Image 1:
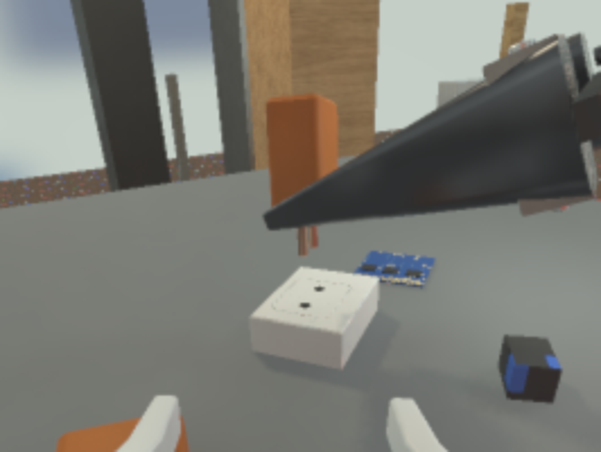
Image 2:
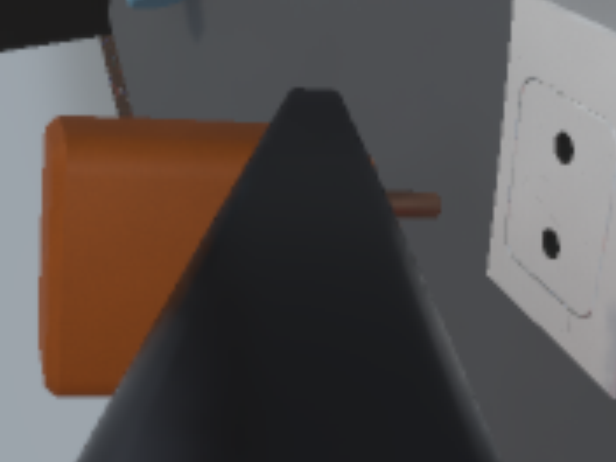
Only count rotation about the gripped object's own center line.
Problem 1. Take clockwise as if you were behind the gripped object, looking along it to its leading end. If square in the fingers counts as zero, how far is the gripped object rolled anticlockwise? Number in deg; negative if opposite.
15

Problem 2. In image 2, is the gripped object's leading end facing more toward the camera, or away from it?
away
